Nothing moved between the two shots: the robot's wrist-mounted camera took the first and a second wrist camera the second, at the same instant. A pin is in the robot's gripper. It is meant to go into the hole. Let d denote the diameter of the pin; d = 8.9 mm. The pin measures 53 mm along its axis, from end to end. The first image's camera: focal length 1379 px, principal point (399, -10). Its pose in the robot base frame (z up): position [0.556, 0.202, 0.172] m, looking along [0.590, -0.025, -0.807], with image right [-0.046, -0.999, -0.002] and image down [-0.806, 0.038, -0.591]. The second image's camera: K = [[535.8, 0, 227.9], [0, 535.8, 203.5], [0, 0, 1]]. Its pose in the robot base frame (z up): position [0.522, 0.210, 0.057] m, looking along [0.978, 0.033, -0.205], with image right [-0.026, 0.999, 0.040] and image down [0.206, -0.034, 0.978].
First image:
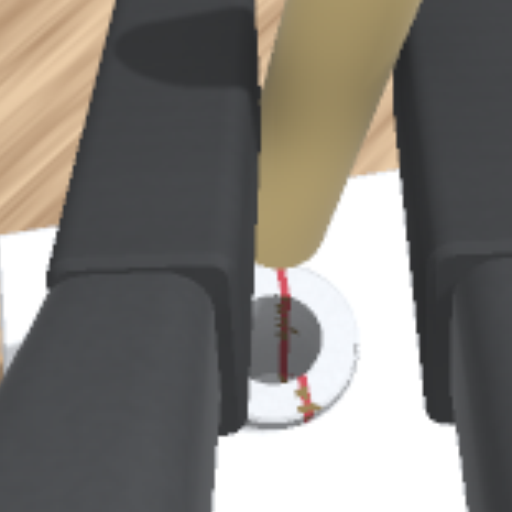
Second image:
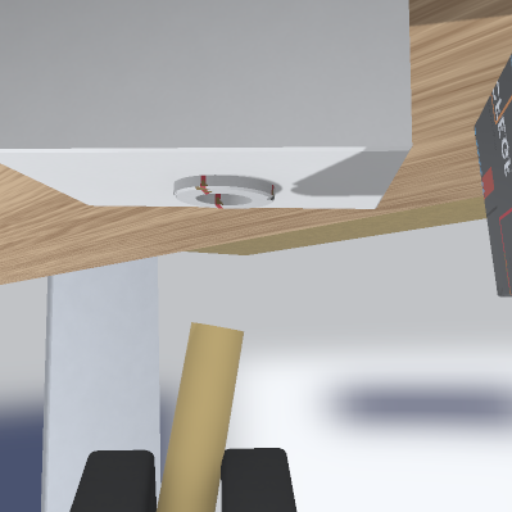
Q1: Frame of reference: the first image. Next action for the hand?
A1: Tilt the pin's rear end 8 degrees left and 3 degrees to the far side, pivoting on its tip. Move the pin 2.1 mm to the near side. Then slide it straight in.

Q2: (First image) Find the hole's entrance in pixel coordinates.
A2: (274, 338)

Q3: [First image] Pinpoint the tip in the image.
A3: (277, 223)

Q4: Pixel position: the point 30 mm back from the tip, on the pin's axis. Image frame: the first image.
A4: (334, 51)

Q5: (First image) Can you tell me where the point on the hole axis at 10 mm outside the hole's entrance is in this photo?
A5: (275, 296)

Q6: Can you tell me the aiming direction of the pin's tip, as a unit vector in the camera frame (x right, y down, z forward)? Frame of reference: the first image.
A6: [-0.21, 0.55, 0.81]

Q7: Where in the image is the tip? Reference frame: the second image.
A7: (217, 327)

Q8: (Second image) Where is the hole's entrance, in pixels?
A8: (223, 199)

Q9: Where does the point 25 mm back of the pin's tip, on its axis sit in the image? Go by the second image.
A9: (189, 491)

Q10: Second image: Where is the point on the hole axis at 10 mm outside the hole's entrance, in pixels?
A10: (221, 258)

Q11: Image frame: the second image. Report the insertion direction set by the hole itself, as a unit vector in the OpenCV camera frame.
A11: [0.04, -0.98, 0.19]

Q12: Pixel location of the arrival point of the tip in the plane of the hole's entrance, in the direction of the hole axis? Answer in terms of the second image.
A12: (223, 202)

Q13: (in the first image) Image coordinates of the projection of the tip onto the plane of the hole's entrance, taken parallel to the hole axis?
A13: (275, 319)

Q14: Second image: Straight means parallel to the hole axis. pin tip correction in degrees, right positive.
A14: -7

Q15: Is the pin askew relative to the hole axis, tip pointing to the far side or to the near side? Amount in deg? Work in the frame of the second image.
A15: Far side, 3 degrees

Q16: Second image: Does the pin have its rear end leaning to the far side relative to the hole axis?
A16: No
